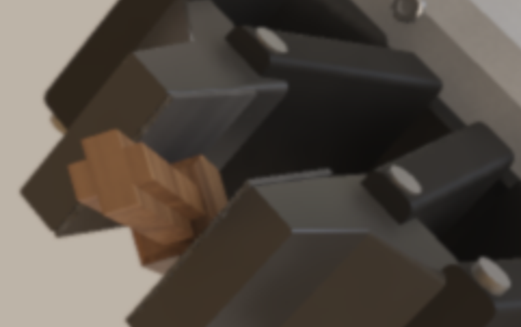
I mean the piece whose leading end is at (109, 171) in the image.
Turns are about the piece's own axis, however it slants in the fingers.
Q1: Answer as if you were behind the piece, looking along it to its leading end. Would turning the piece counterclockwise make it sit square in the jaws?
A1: no

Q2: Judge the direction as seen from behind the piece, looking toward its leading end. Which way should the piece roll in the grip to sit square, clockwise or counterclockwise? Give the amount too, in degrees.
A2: clockwise, 25°

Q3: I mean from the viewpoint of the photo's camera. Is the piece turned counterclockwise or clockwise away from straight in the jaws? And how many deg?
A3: clockwise, 25°

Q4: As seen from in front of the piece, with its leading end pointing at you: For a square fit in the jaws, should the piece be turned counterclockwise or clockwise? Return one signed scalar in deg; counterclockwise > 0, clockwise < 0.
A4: 25
